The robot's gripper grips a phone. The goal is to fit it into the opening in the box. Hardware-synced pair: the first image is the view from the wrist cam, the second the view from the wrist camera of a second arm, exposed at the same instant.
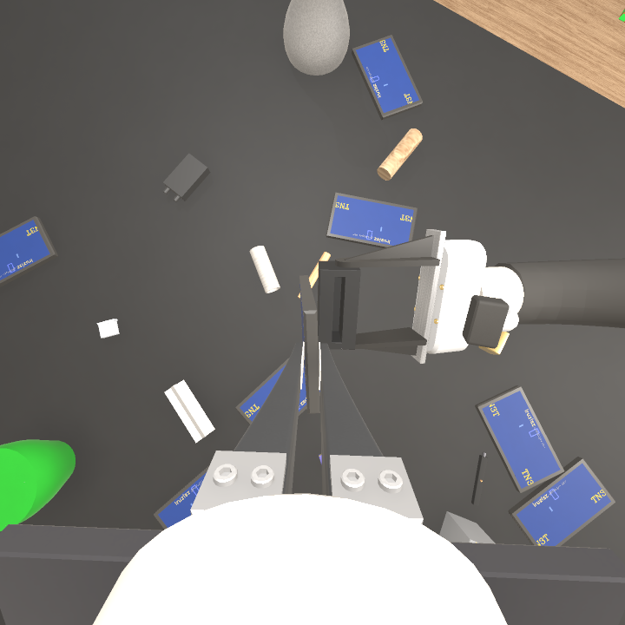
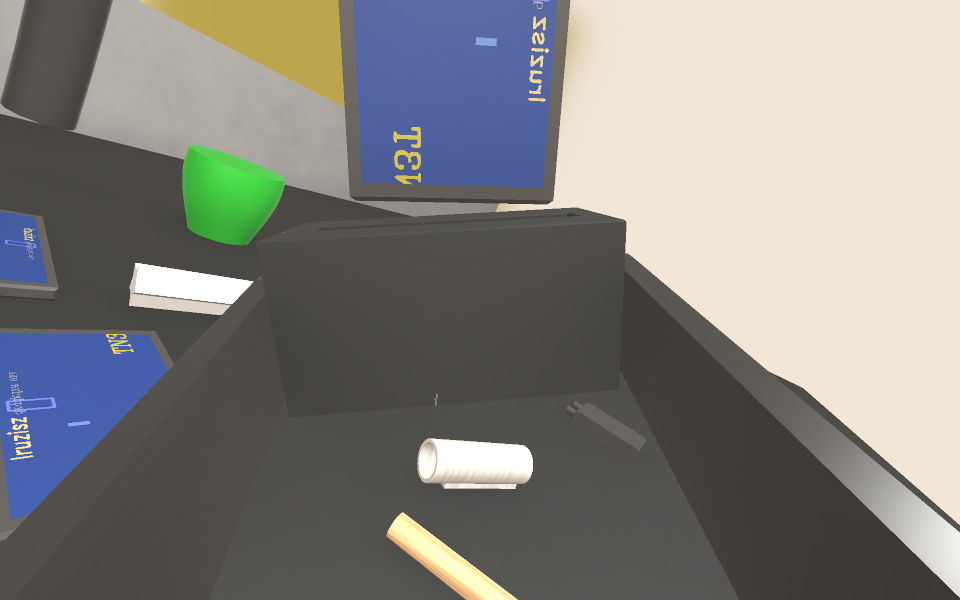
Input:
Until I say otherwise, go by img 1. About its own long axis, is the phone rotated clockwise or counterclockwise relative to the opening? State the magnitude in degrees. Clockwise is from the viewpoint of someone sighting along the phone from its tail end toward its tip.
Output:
2.8° counterclockwise
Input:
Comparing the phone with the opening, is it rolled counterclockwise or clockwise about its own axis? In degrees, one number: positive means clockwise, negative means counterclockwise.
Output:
-2.8
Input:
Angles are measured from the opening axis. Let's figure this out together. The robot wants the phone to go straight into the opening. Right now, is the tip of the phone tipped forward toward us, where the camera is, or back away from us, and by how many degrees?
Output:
Back away from us, 4.1 degrees.
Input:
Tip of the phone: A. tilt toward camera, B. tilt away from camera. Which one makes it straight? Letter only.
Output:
A
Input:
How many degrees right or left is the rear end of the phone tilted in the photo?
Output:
3.1° right.
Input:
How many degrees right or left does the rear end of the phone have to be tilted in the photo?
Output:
3.1° left.
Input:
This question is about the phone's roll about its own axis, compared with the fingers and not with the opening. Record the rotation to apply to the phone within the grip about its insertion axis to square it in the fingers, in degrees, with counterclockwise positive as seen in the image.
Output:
-3.5°
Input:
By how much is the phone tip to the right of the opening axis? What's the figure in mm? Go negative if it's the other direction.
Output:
-28.1
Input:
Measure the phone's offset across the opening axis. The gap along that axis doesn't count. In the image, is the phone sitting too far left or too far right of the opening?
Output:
Left
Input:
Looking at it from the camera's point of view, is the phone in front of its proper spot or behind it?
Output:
front
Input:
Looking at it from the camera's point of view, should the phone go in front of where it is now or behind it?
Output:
behind
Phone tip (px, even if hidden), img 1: (305, 309)
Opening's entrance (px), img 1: (338, 311)
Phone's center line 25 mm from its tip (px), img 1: (306, 317)
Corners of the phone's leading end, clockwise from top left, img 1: (301, 276), (306, 276), (308, 339), (303, 339)
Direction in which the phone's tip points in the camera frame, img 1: [-0.04, -0.27, 0.96]
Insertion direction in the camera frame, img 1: [0.00, -0.34, 0.94]
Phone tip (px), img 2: (453, 201)
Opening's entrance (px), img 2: (447, 221)
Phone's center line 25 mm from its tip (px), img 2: (455, 110)
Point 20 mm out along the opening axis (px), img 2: (441, 130)
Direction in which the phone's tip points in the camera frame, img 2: [-0.03, 0.95, 0.32]
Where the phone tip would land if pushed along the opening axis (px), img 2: (454, 210)
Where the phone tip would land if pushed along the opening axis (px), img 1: (305, 308)
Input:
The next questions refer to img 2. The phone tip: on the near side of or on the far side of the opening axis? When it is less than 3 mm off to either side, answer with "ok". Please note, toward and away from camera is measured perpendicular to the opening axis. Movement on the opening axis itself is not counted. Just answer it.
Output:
Far side
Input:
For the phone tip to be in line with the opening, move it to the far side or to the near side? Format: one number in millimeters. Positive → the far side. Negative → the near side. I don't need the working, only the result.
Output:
-28.8
